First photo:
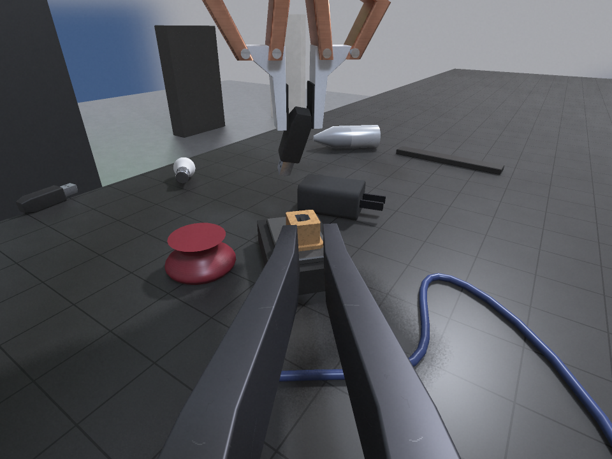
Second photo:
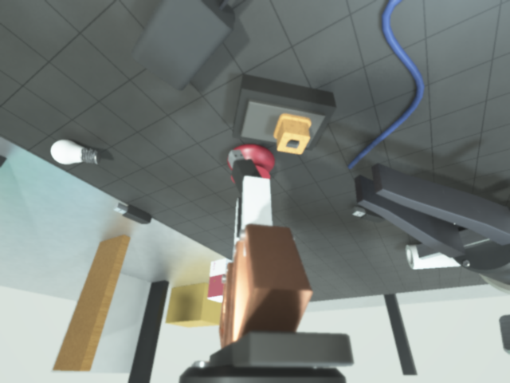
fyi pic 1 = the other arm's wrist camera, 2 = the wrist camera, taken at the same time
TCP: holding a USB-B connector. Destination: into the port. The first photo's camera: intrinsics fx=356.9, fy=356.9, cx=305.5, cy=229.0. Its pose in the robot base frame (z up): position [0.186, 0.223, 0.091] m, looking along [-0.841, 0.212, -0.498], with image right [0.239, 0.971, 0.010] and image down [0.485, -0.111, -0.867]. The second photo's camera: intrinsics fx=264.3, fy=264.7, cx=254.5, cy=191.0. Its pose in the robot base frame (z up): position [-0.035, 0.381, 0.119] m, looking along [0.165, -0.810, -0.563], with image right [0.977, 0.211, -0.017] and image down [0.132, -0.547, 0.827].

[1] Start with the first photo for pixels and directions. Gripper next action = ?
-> Swing the USB-B connector's tail end 15° to the left and 18° further from the camera, pivoting on its tip. Move the USB-B connector 11.0 mm to the right and 35.3 mm nearer to the camera. Then guide it straight in.
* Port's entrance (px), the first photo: (302, 217)
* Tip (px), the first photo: (283, 172)
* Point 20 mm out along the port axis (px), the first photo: (302, 184)
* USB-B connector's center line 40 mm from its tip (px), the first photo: (301, 116)
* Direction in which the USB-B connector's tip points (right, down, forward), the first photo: [-0.29, 0.65, 0.70]
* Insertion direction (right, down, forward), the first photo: [-0.01, 0.87, 0.50]
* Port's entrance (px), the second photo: (293, 143)
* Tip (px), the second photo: (234, 154)
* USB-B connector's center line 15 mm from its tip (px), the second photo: (243, 170)
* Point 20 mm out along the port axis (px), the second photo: (295, 167)
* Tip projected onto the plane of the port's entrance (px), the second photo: (236, 138)
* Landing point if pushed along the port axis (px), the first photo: (284, 192)

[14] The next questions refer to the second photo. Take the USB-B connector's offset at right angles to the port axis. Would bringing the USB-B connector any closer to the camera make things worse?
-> Yes
